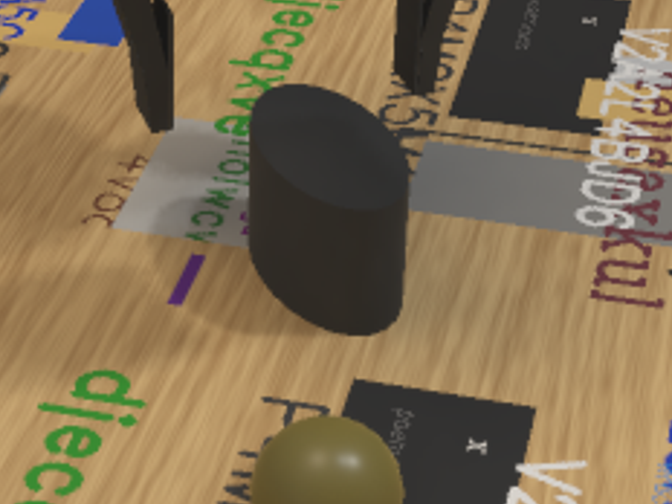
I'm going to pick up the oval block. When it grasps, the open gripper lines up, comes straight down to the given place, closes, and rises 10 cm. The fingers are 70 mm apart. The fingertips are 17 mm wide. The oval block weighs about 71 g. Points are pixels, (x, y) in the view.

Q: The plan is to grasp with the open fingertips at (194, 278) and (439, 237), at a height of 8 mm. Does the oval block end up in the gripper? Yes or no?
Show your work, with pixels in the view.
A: Way in: clear.
The fingers overlap it by 31 mm from their tips.
Width at the pads: 37 mm
Once gripped, the pads press on it head-on.
Weight: about 71 g
Center of mass: (326, 206), 7 mm horizontally from the middle of where it's gripped
The pads can hold that.
Answer: Yes
